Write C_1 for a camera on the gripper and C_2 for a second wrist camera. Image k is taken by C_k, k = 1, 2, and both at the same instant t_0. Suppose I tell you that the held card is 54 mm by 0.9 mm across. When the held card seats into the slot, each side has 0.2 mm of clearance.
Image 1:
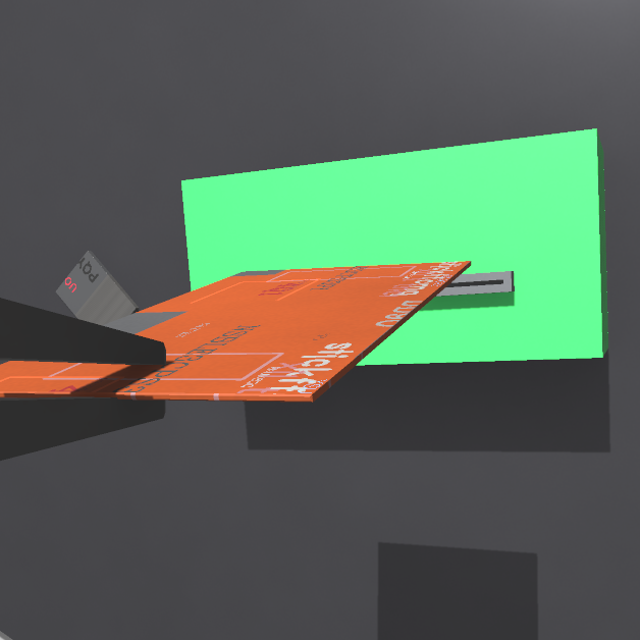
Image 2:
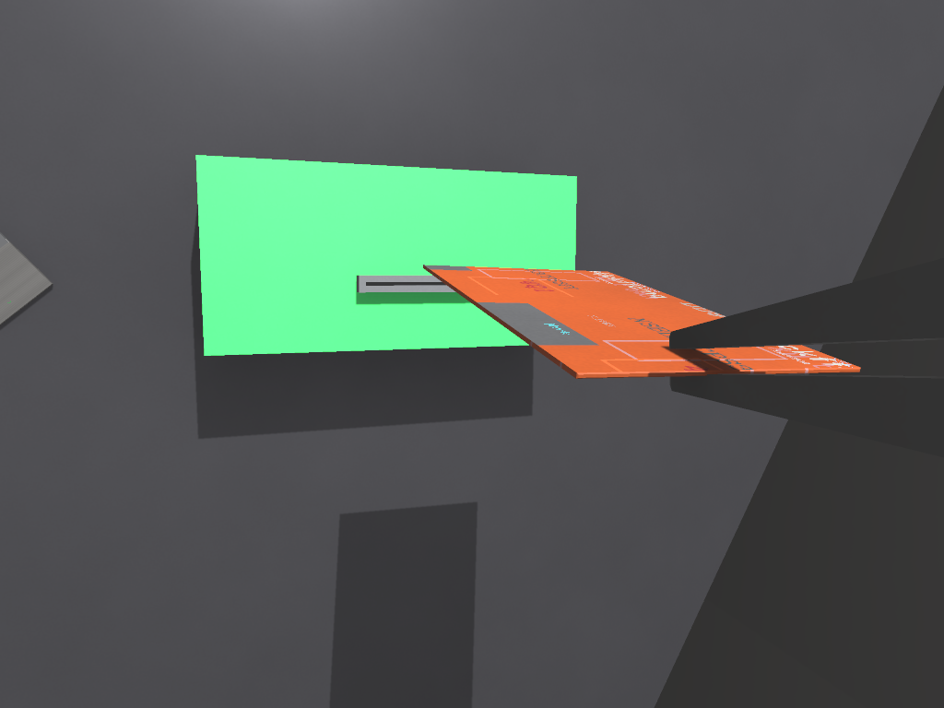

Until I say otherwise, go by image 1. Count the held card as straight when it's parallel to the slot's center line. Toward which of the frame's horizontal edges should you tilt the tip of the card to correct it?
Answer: Toward the bottom edge
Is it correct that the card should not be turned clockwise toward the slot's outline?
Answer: Yes
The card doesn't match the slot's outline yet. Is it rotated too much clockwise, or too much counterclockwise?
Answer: It's rotated too much clockwise.
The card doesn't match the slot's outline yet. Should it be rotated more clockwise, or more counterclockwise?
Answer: It should be rotated more counterclockwise.
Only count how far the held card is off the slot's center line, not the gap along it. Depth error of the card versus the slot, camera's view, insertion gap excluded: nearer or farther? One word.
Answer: nearer
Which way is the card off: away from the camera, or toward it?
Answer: toward
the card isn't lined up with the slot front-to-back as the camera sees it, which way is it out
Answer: forward, toward the camera
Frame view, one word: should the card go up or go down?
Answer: down
